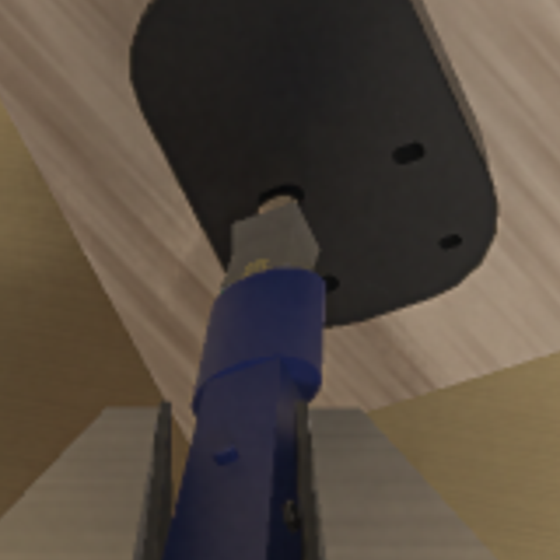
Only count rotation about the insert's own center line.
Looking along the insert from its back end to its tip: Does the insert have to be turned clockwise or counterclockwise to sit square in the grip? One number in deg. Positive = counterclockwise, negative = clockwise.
-25

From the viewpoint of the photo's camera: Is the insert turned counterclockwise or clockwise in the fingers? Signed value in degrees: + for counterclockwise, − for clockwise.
25

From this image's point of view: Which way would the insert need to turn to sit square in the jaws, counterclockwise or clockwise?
clockwise
